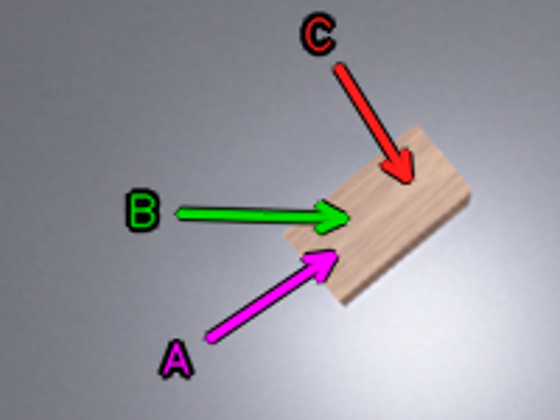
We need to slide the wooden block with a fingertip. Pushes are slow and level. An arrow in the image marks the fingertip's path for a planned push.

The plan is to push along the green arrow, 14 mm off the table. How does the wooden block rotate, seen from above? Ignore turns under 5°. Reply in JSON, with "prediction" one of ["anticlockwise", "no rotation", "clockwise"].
{"prediction": "anticlockwise"}
